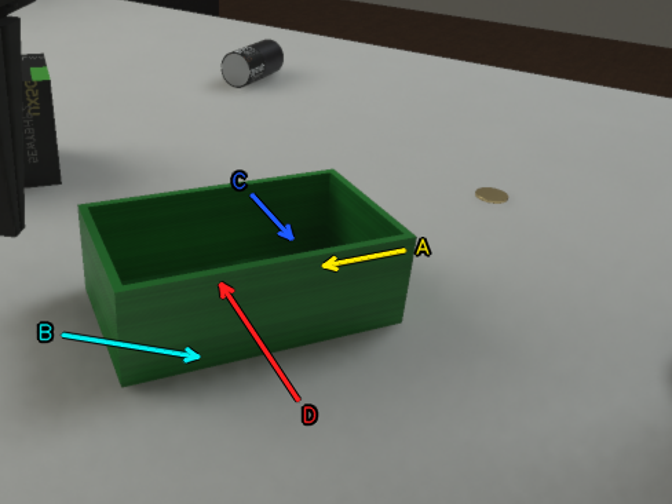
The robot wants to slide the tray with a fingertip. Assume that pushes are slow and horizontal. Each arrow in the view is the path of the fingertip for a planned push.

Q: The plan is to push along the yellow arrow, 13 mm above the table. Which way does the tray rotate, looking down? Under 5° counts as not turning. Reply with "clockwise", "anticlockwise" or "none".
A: none
